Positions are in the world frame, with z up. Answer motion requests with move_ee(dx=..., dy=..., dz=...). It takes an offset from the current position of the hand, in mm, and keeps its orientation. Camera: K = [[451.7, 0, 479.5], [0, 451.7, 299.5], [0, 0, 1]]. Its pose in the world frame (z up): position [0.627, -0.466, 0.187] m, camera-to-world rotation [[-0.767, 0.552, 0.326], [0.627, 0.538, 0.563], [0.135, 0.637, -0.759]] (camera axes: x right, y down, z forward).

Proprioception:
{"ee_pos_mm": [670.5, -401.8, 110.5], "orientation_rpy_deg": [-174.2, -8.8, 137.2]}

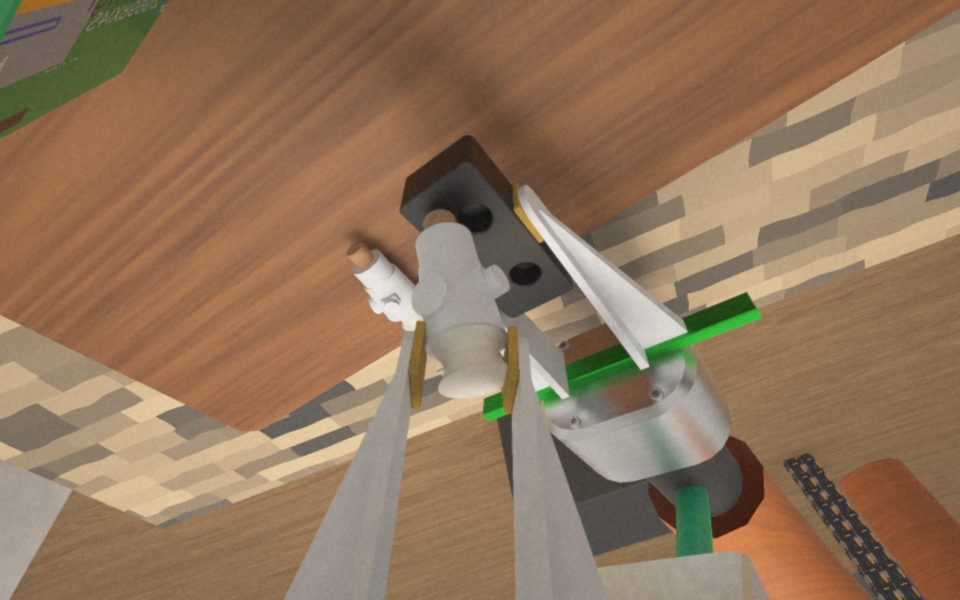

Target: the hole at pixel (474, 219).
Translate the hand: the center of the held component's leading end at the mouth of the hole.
move_ee(dx=-7.8, dy=7.0, dz=-0.1)
